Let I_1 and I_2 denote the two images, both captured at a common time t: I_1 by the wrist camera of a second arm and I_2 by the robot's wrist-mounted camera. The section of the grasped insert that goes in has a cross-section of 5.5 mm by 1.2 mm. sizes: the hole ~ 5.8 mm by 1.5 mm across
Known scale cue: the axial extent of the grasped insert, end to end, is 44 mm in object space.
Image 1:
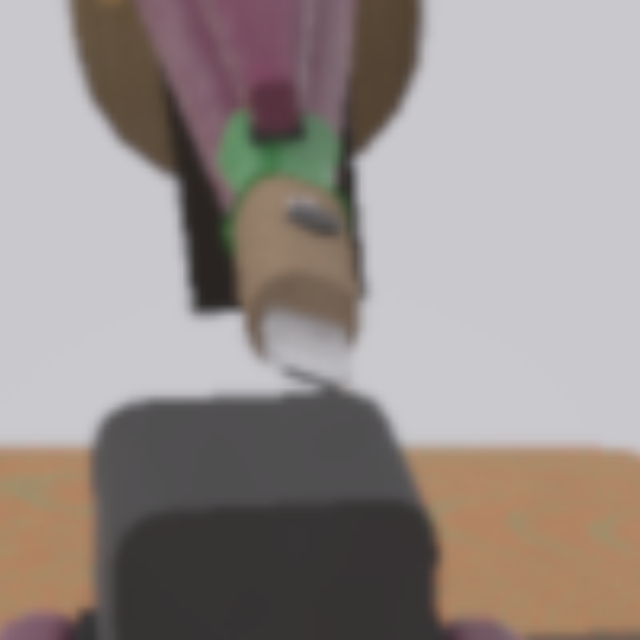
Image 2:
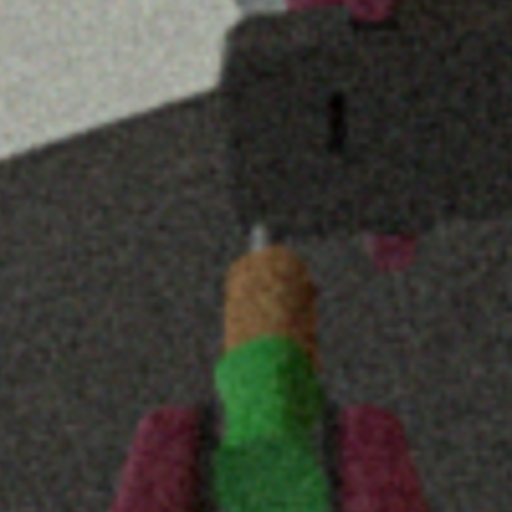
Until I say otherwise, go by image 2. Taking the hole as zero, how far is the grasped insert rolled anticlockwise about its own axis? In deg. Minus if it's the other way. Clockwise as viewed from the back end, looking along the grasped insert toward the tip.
19
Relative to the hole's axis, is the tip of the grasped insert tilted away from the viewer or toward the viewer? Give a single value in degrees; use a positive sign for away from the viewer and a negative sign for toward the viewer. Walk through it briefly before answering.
If it were straight, the grasped insert would be seen about 19° from end-on
It's seen about 24° from end-on
Its back end leans 24 - 19 = 5° away from the viewer, so its tip points toward the viewer
Final answer: -5
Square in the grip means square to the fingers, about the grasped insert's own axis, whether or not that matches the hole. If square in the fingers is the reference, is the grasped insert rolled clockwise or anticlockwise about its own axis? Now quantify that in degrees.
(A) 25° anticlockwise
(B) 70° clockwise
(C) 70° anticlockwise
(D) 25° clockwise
A
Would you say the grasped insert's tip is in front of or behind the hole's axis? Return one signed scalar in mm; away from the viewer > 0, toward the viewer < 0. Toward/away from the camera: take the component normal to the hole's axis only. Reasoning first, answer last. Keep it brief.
Image 2: tip at (272, 244), hole at (338, 126)
Image 1: tip at (311, 379), hole at (215, 551)
Let g be the gap along the axis, d the offset away from image 2's camera, and s the offset to the right in image 2
s ≈ -6.3 mm
In image 2 it looks 10.0 mm out along the axis: 0.27 g + 0.96 d + 0.05 s = 10.0
In image 1 it looks 9.1 mm out along the axis: 0.46 g - 0.13 d - 0.88 s = 9.1
Solving: g = 10.0 mm, d = 7.9 mm
Final answer: 7.9
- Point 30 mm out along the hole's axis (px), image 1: (165, 364)
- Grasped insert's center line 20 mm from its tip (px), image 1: (295, 267)
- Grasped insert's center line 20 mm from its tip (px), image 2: (271, 342)
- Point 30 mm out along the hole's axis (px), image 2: (345, 227)
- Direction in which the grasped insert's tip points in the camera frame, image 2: [0.00, -0.50, 0.87]
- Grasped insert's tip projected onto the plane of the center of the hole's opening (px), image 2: (273, 210)
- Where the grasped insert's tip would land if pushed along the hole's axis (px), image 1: (336, 443)
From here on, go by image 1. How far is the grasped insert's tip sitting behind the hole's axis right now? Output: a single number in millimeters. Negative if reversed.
-4.6
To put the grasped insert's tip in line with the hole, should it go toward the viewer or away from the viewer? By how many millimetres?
Away, 4.6 mm
